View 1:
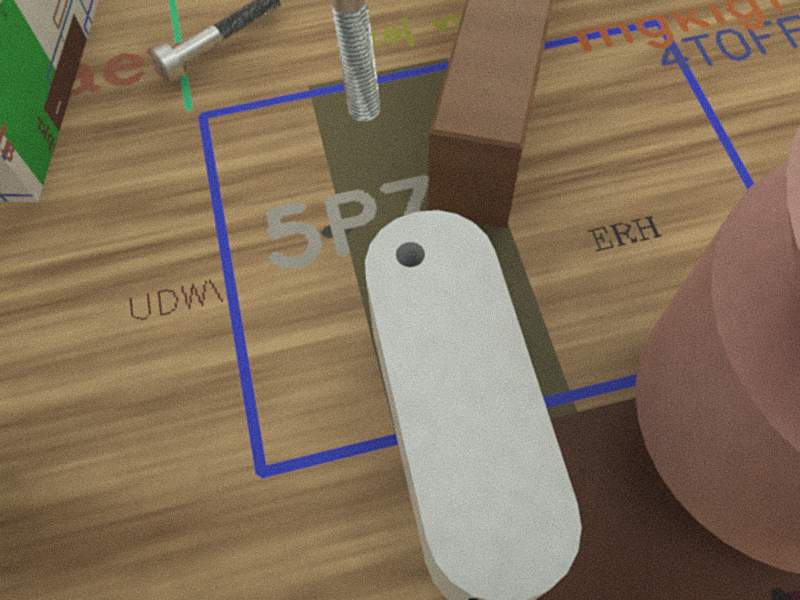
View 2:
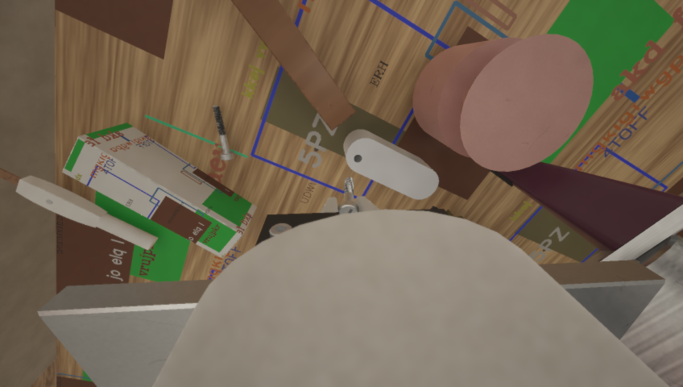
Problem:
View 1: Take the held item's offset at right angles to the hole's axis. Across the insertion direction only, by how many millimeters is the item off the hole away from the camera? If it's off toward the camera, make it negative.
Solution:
+5.2 mm
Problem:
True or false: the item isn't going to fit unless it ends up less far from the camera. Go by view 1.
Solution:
True
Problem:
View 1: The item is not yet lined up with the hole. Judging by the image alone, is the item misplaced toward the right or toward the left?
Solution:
Toward the left
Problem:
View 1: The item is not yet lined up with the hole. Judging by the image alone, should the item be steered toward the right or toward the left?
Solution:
Toward the right
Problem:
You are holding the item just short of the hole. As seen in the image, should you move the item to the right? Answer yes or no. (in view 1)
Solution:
Yes
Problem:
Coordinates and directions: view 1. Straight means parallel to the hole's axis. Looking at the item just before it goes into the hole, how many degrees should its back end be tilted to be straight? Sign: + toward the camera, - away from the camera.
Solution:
+5°
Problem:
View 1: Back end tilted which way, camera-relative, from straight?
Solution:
Away from the camera.
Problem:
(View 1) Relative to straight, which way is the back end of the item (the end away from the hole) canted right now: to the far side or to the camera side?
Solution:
Far side
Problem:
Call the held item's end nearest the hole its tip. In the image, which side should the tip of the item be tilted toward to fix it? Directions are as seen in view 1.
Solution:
Left
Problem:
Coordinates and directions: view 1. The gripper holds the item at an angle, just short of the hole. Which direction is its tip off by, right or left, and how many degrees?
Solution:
Right, 2 degrees
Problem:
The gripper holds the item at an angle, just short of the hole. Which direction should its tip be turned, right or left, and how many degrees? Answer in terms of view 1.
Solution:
Left, 2 degrees
